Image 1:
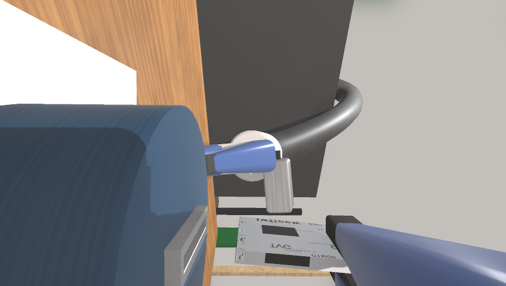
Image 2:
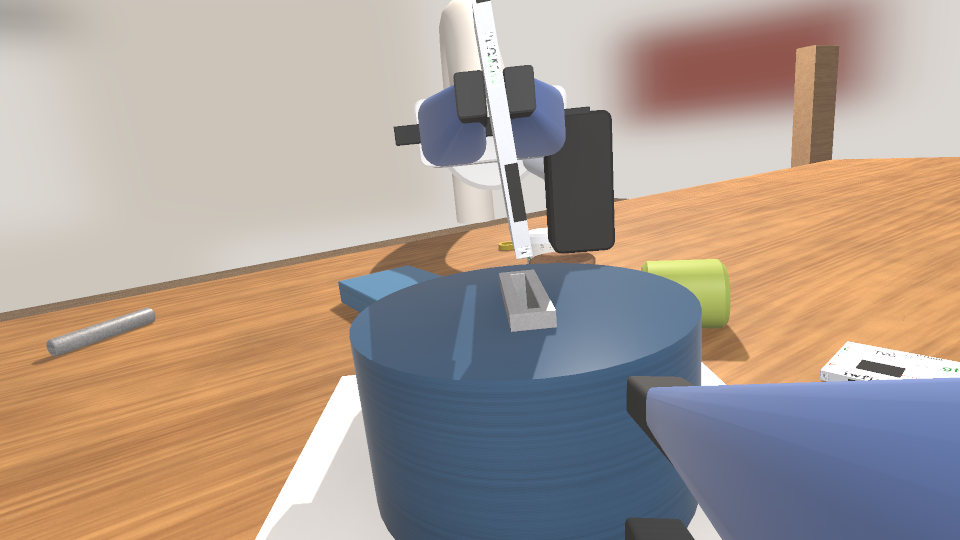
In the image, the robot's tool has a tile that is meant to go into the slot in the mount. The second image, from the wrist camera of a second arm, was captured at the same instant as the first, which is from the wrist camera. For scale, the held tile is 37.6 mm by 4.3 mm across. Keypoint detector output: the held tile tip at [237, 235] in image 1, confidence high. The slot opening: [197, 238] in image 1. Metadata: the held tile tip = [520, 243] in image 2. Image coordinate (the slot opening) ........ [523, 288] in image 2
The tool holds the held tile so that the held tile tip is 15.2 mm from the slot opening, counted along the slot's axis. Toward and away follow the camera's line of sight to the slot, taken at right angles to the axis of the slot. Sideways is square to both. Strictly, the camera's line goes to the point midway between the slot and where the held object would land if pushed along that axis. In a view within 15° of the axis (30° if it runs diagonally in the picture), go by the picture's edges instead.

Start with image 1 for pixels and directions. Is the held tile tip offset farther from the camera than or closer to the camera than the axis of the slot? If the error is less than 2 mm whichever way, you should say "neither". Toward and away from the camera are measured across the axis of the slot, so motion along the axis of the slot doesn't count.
farther
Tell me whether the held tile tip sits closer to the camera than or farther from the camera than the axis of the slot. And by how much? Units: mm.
farther, 3.8 mm
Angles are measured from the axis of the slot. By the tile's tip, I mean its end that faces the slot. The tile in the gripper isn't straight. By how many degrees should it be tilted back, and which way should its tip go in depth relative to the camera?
2°, tip away from the camera
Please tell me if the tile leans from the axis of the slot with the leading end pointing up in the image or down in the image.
up
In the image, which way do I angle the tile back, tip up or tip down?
Tip down
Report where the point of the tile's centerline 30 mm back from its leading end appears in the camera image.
[312, 242]
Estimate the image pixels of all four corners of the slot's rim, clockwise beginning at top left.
[206, 215], [206, 226], [184, 272], [184, 256]
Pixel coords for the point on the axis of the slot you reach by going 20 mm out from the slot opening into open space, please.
[249, 239]
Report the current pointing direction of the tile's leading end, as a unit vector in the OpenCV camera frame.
[-1.00, -0.10, -0.02]
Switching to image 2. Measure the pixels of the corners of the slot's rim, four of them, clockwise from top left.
[510, 274], [524, 273], [540, 307], [521, 309]
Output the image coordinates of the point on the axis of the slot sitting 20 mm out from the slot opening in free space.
[518, 225]
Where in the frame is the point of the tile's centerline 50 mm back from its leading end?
[489, 65]
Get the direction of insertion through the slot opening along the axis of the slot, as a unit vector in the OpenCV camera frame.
[0.10, 0.97, 0.24]
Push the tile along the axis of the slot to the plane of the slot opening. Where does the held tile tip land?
[523, 292]
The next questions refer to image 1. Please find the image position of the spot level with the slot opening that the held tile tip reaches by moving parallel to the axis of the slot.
[199, 235]
